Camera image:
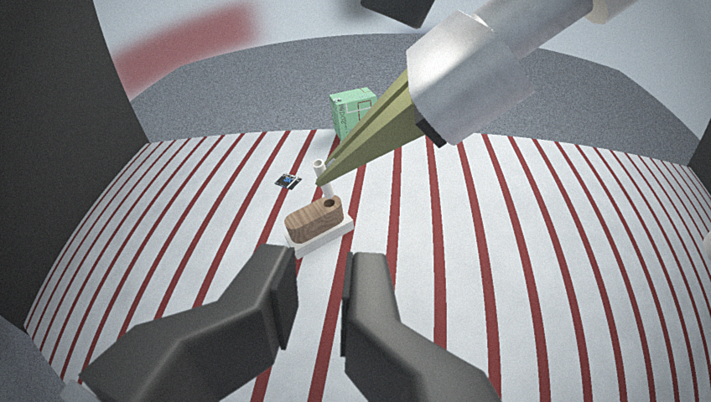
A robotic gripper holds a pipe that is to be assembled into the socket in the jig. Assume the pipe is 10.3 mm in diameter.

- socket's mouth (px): (329, 202)
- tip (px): (329, 194)
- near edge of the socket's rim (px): (329, 206)
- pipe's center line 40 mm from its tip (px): (319, 167)
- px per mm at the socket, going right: 1.0
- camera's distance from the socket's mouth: 28.0 cm
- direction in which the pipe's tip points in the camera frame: [0.15, 0.59, 0.80]
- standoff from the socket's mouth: 10.2 mm
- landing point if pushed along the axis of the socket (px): (330, 201)
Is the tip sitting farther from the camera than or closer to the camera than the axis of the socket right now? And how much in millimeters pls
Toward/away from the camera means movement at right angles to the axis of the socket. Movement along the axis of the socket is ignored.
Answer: farther, 1.1 mm
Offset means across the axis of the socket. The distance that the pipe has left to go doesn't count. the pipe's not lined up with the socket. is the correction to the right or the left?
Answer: to the left
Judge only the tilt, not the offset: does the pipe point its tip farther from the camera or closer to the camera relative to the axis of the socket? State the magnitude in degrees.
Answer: farther, 7°
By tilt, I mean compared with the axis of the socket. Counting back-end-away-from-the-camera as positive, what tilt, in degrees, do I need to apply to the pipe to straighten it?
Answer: 7 degrees
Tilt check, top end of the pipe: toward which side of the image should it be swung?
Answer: Right
